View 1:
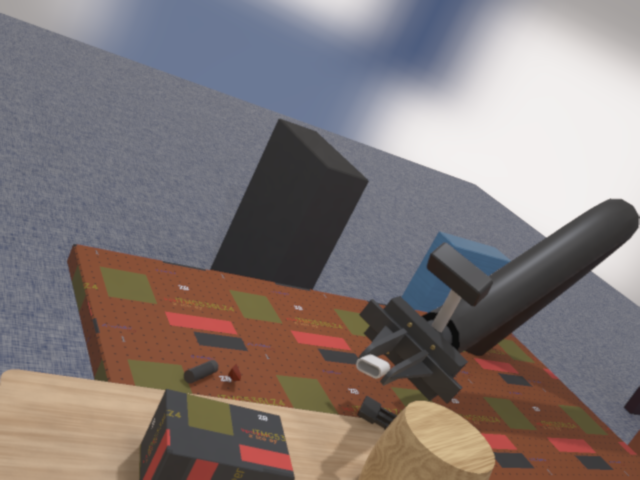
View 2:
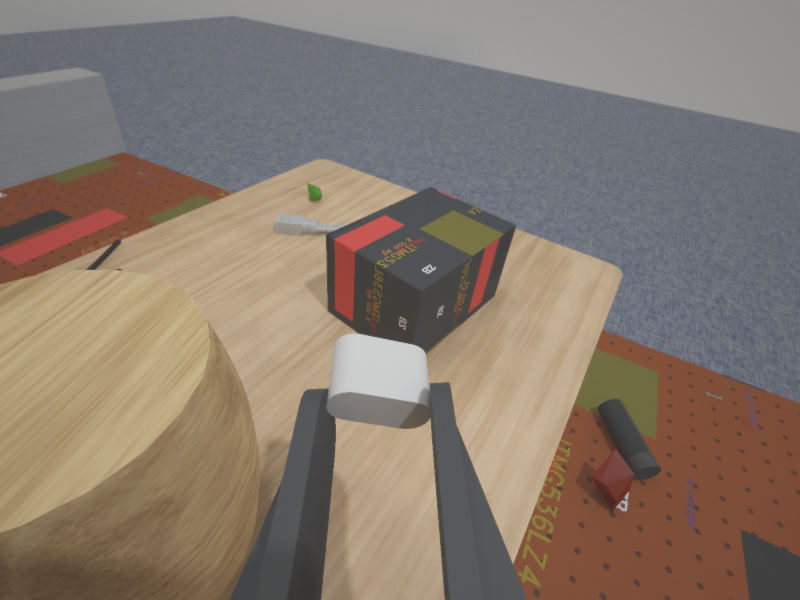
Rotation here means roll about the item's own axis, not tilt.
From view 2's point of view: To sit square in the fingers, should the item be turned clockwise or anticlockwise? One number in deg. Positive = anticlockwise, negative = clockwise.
+21
